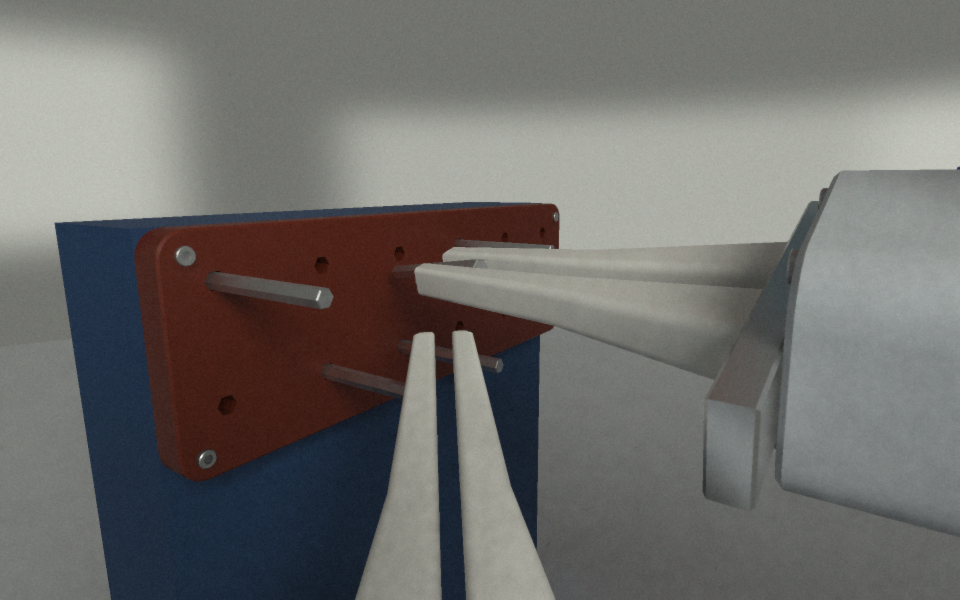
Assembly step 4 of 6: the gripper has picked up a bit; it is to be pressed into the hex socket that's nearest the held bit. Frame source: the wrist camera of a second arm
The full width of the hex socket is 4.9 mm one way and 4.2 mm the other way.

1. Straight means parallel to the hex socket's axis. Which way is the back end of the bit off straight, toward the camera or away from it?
Toward the camera, by 20°.
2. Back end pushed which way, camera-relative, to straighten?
Away from the camera.
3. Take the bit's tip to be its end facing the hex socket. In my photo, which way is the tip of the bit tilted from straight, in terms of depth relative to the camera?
Away from the camera
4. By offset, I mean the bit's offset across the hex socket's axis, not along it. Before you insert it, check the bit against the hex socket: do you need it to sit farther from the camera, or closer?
Farther
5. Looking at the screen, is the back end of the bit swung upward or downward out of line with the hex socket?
upward
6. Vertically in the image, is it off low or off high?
Low
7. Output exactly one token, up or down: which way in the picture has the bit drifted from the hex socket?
down
